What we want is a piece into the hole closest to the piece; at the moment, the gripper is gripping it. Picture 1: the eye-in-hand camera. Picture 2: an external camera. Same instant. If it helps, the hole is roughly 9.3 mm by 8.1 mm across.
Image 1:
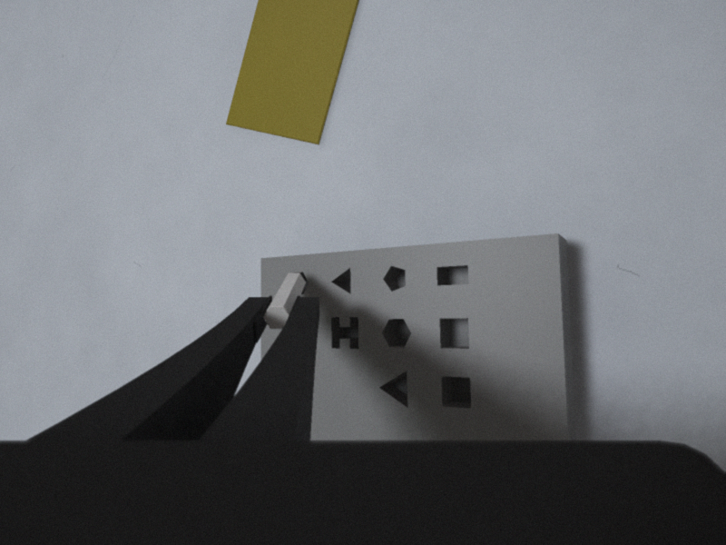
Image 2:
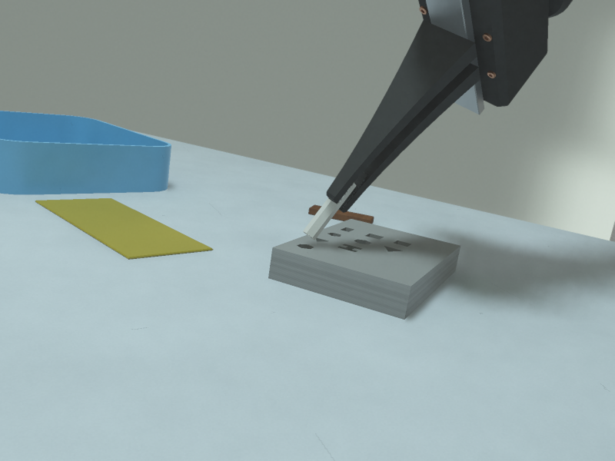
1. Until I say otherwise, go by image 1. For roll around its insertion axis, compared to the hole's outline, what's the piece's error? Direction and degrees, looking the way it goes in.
Clockwise 6°
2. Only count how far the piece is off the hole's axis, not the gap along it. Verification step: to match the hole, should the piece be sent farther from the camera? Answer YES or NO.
YES
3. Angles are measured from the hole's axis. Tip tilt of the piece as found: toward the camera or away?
As found, the tip is tilted 30° away from the camera.
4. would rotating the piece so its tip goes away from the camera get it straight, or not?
no
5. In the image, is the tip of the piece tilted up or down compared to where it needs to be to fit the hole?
up
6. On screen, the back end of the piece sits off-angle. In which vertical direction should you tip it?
Up
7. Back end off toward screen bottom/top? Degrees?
Toward screen bottom, 16°
